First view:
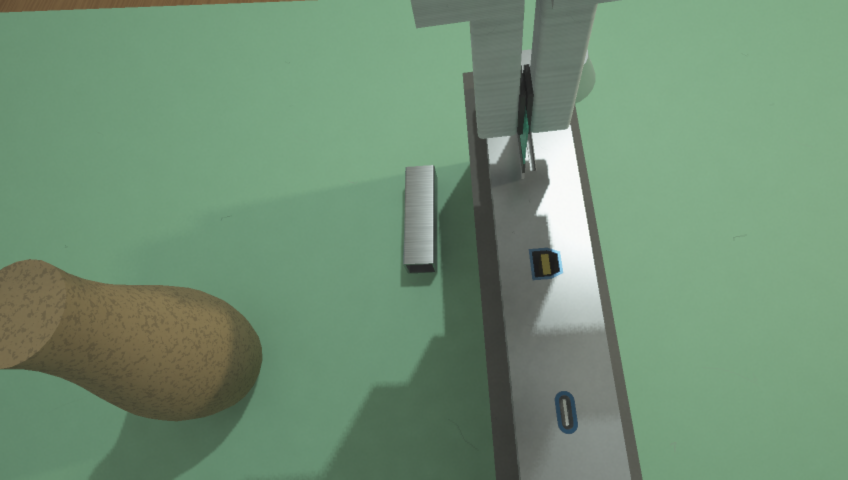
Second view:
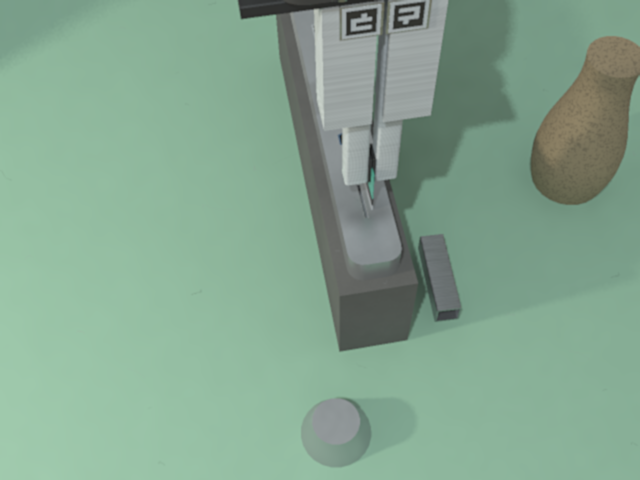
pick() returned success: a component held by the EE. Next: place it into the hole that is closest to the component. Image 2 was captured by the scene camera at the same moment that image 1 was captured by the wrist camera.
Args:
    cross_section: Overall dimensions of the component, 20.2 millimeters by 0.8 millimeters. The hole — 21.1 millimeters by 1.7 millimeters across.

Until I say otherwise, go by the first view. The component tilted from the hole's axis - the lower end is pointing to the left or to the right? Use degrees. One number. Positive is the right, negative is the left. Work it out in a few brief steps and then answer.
Lower end at x=519, y=152
10 mm back along its center line: x=520, y=135
If it were straight, that would be at x=520, y=135
The difference has a component of 0.0 px to the left
At about 3.24 px/mm, that's 0.0 / 3.24 = 0.0 mm
Its top leans asin(0.0 / 10) = 0° that way
So: 0

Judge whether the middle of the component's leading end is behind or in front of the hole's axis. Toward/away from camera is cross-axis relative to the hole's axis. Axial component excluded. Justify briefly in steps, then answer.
The first view: lower end at x=519, y=152, hole at x=529, y=142
The second view: lower end at x=368, y=194, hole at x=362, y=200
Let g be the gap along the axis, d the offset away from the first view's camera, and s the offset to the right in the first view
s ≈ -3.0 mm
In the first view it looks -3.4 mm out along the axis: 0.53 g + 0.85 d + 0.01 s = -3.4
In the second view it looks 3.5 mm out along the axis: 0.57 g - 0.82 d - 0.04 s = 3.5
Solving: g = 0.1 mm, d = -4.0 mm
So: In front

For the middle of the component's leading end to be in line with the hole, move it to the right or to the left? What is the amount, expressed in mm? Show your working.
Lower end at x=519, y=152, hole at x=529, y=142
Gap along the axis ≈ 0.1 mm
Pushed straight in, it lands at x=519, y=152
Its miss has a component of 9.3 px to the left
Scale that way ≈ 3.06 px/mm
Offset = 9.3 / 3.06 = 3.0 mm
So: Right, 3.0 mm

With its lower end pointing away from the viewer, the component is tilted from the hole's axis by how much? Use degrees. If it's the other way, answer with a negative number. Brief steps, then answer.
Lower end at x=519, y=152
10 mm back along its center line: x=520, y=135
If it were straight, that would be at x=520, y=135
The difference has a component of 0.0 px toward the viewer
At about 2.76 px/mm, that's 0.0 / 2.76 = 0.0 mm
Its top leans asin(0.0 / 10) = 0° that way
So: 0
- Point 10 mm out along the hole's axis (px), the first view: x=531, y=125
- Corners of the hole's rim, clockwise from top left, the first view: x=523, y=116, x=528, y=115, x=536, y=169, x=530, y=170
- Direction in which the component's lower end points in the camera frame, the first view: [0.14, 0.36, 0.92]
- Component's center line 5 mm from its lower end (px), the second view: x=368, y=188
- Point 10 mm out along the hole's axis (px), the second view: x=362, y=189
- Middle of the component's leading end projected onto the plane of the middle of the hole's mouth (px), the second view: x=368, y=194
